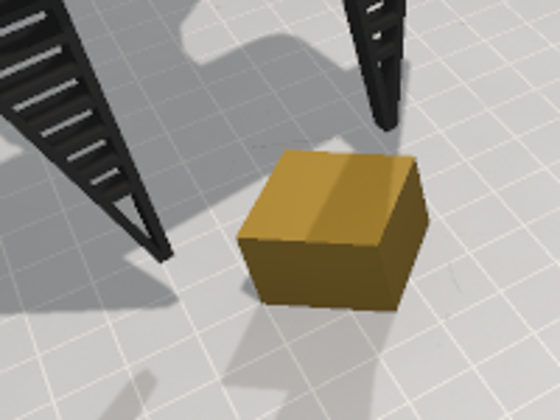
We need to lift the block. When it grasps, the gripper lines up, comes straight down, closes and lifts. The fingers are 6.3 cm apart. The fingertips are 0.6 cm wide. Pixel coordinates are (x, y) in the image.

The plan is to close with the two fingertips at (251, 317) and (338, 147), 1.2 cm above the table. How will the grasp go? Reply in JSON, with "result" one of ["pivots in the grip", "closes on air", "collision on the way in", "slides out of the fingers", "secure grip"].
{"result": "secure grip"}
